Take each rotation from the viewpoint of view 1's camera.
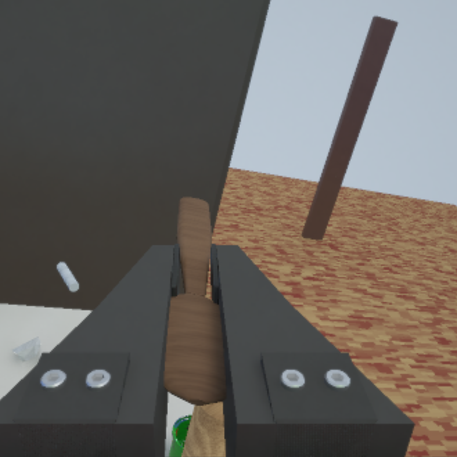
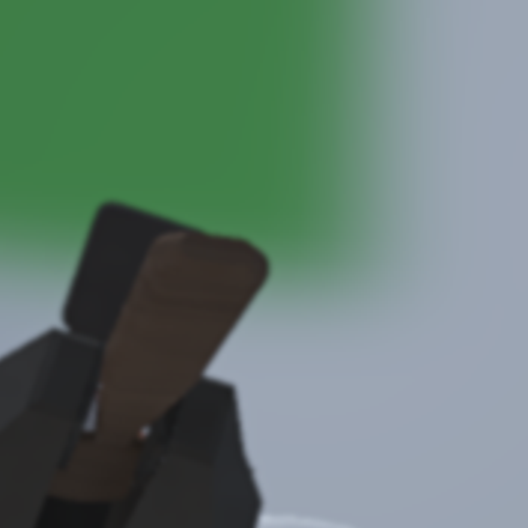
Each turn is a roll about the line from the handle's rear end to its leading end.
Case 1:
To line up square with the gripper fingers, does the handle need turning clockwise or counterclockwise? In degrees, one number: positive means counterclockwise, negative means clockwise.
12

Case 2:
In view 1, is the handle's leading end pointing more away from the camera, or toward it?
Away

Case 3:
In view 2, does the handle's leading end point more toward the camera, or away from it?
Toward

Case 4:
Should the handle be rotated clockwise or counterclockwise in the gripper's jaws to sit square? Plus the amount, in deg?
Counterclockwise, 12°
